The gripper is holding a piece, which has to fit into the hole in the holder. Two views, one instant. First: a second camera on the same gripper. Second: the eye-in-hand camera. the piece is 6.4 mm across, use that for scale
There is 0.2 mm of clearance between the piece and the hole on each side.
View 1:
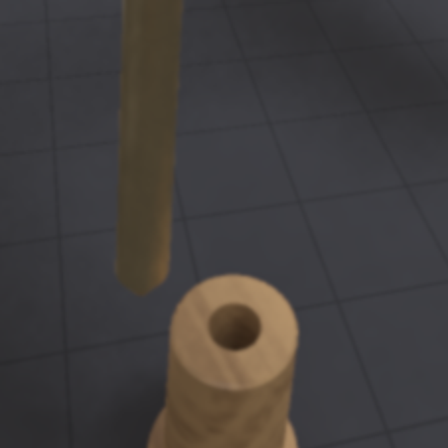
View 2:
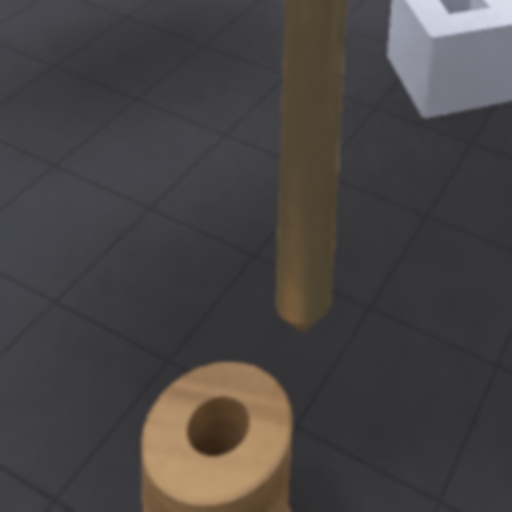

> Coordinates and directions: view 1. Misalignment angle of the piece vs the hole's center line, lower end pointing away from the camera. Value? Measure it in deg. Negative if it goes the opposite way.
1
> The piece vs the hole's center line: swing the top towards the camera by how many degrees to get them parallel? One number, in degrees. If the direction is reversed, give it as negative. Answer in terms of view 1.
-1
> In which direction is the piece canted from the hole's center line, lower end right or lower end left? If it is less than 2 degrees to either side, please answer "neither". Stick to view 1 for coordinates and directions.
neither
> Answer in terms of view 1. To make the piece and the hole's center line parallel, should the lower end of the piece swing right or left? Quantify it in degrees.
Left, 1 degree
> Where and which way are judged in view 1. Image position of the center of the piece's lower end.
[141, 291]
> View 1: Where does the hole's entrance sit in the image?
[234, 326]
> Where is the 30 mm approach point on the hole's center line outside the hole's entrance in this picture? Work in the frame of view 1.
[253, 128]
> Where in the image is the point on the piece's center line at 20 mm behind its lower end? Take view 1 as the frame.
[146, 162]
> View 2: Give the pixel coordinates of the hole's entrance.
[218, 425]
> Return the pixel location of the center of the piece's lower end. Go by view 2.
[302, 326]
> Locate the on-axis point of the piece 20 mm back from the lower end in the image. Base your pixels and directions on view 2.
[308, 185]
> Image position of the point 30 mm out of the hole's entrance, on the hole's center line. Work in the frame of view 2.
[222, 204]
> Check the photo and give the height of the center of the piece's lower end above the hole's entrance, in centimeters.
0.44 cm
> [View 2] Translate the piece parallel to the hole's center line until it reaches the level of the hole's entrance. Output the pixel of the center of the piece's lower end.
[301, 354]
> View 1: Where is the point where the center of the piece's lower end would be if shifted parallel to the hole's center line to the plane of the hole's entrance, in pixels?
[140, 318]
